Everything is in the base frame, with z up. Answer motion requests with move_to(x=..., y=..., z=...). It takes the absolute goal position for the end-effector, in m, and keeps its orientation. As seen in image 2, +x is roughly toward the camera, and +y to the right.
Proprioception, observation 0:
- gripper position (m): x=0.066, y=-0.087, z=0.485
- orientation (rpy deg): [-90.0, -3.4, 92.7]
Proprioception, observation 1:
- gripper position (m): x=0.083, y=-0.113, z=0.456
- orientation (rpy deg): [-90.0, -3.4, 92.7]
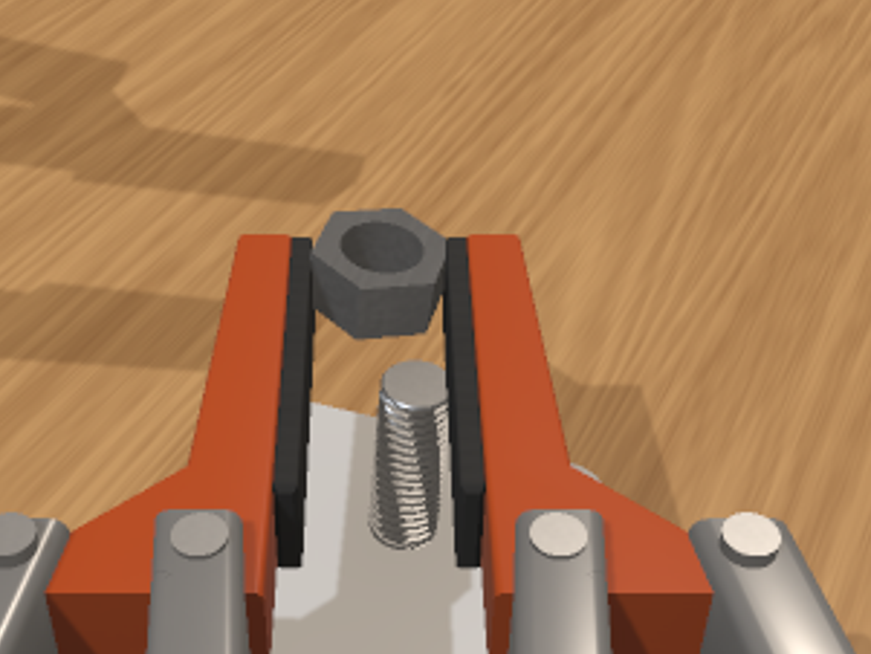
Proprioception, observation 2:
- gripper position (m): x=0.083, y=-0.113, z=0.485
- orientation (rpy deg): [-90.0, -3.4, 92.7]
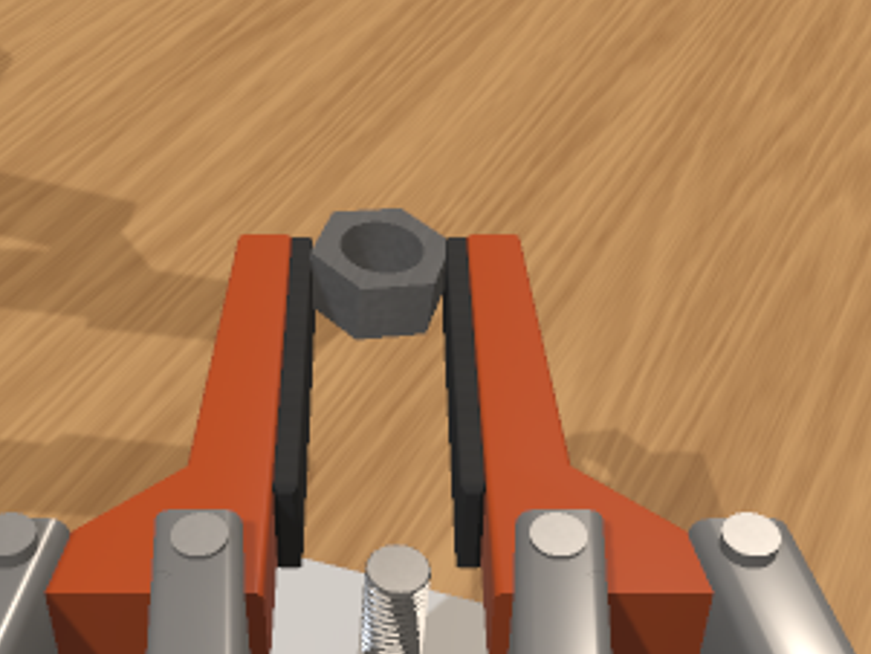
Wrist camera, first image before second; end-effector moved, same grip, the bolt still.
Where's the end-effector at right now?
x=0.083, y=-0.113, z=0.485
